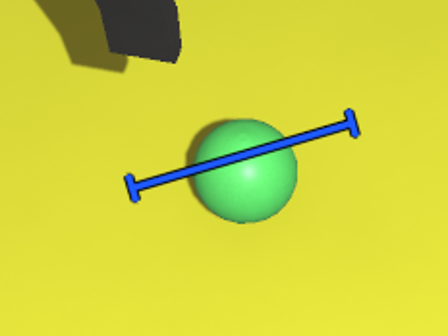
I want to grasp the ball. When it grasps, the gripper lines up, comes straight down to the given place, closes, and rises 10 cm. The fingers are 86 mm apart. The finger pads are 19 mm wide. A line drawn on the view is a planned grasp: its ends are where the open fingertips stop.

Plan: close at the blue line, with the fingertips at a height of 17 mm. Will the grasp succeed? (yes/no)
yes
